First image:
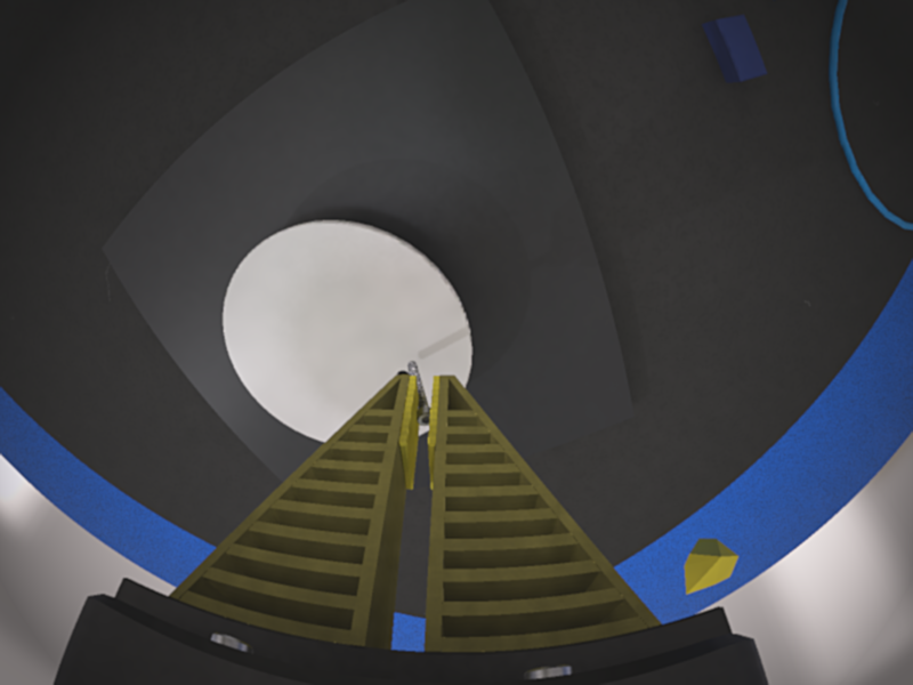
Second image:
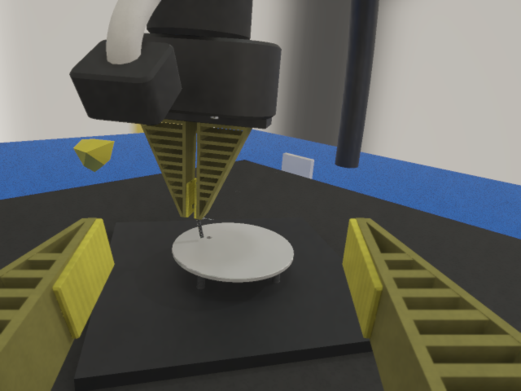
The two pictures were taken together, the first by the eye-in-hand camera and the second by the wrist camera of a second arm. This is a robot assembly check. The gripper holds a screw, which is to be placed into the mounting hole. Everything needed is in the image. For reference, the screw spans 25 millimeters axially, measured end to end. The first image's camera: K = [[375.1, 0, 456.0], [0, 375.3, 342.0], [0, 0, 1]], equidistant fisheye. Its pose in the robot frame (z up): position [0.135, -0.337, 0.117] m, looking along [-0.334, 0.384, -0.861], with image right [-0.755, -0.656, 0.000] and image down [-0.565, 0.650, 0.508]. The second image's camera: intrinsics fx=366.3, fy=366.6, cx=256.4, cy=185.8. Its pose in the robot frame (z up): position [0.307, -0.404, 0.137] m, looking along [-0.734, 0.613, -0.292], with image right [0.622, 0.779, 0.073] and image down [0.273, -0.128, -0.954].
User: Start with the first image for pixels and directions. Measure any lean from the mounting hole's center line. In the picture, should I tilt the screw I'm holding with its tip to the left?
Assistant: No

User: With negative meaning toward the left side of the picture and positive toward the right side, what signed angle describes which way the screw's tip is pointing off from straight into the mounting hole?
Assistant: -14°

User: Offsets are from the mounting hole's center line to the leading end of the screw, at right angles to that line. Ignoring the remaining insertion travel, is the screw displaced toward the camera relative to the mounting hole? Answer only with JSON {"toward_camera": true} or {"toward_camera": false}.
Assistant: {"toward_camera": true}

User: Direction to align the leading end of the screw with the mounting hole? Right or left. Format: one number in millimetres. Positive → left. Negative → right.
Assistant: 2.0

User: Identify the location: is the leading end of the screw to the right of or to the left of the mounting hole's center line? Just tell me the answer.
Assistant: Right
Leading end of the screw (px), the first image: (411, 364)
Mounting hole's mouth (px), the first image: (403, 375)
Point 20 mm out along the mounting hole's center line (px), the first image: (394, 419)
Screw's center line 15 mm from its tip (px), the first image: (420, 395)
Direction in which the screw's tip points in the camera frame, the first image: [-0.24, -0.50, 0.83]
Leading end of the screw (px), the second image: (202, 237)
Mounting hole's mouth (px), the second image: (209, 237)
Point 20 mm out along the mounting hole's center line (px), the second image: (210, 211)
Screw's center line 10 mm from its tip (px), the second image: (199, 224)
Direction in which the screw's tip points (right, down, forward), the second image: [0.16, 0.96, 0.24]
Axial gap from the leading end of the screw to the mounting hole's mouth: 2.1 mm
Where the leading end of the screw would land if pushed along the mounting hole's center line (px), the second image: (202, 240)
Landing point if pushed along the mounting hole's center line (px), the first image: (412, 360)

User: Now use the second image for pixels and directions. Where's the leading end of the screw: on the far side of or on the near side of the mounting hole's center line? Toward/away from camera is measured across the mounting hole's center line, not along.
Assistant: Near side

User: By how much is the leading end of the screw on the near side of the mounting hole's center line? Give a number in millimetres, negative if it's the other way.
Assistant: 4.5
